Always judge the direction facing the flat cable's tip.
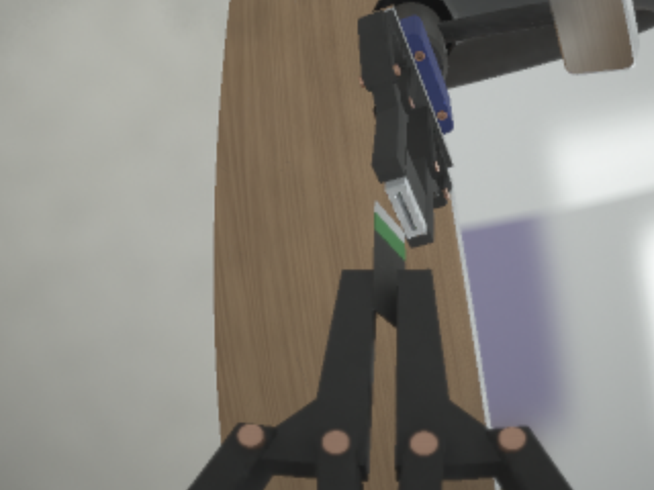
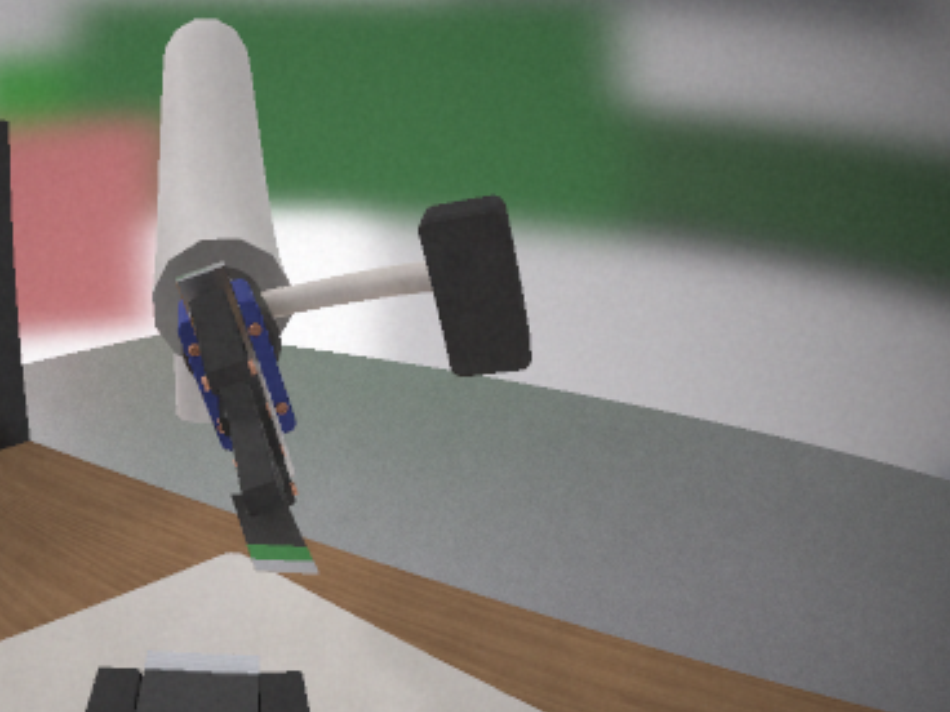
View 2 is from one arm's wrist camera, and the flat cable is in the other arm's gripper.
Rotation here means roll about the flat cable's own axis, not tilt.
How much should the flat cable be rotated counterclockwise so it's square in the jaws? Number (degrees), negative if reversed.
29
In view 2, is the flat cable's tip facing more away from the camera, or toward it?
Toward
